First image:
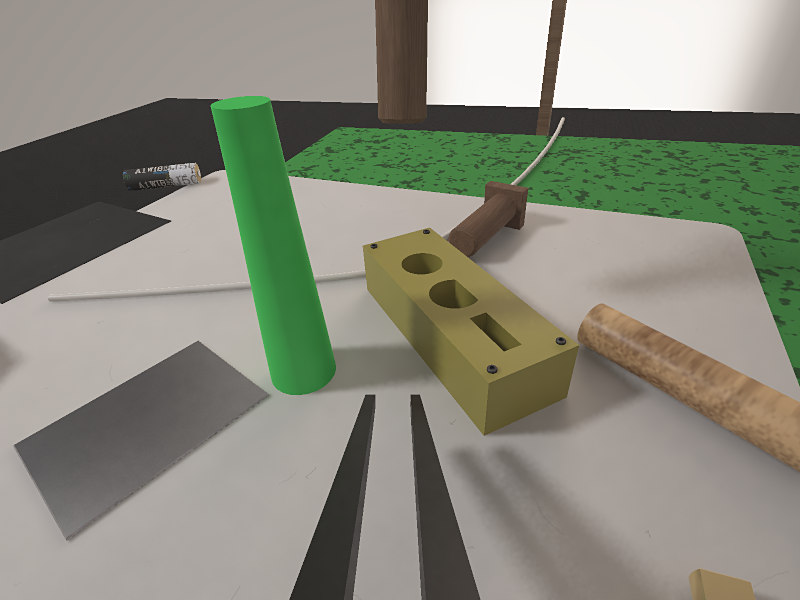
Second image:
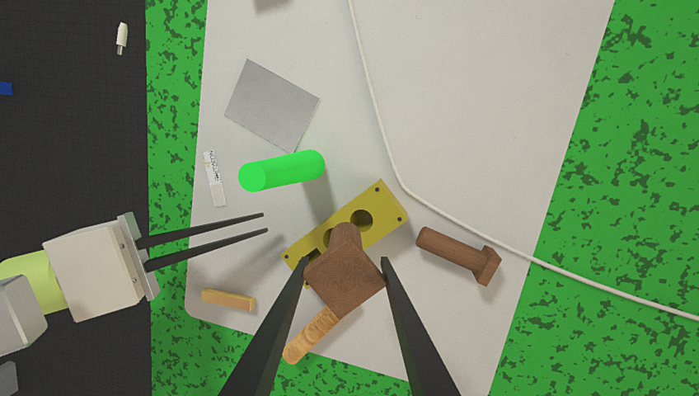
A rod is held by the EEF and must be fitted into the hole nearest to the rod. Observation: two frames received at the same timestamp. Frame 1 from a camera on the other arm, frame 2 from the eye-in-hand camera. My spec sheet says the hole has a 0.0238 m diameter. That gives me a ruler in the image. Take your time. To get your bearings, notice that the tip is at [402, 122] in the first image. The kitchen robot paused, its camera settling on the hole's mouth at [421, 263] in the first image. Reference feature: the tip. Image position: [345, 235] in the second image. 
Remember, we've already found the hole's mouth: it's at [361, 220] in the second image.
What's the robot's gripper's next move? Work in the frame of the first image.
Swing the rod's tail end 2° to the left and 10° nearer to the camera, pivoting on its tip. Shift the rod 7.8 mm to the right and 0.9 mm nearer to the camera. Then guide it straight in.
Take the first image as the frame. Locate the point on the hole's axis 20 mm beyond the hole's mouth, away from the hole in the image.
[421, 232]
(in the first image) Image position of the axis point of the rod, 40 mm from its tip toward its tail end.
[401, 24]
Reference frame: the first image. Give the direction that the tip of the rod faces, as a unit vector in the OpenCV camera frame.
[0.01, 0.90, 0.43]
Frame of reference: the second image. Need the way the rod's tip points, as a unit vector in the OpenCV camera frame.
[0.00, -0.17, 0.99]
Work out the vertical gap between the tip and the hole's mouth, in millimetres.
78.3 mm
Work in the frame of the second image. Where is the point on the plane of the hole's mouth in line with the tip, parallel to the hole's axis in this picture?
[360, 213]
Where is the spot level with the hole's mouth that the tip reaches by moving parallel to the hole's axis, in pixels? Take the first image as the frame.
[408, 263]
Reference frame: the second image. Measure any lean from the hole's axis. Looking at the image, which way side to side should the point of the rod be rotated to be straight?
Right
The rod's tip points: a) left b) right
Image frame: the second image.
a
